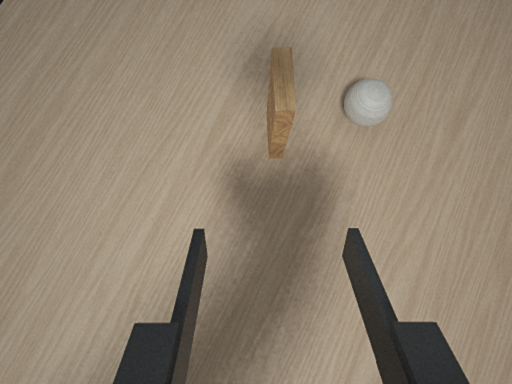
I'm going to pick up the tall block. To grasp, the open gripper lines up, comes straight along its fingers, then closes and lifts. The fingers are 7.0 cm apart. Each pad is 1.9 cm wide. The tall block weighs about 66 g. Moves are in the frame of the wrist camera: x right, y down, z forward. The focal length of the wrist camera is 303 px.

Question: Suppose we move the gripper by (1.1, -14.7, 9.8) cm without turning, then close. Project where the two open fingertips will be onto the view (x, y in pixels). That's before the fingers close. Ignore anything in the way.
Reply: (238, 45) and (323, 45)

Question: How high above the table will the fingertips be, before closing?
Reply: 11.8 cm

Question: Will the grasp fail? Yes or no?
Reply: No

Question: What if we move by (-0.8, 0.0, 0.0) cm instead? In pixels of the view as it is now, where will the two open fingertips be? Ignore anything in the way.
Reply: (190, 242) and (328, 242)

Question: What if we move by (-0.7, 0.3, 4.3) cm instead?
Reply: (205, 236) and (314, 235)

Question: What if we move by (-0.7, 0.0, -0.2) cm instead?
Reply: (191, 243) and (332, 243)

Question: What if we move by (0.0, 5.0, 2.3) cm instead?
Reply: (212, 322) and (333, 321)
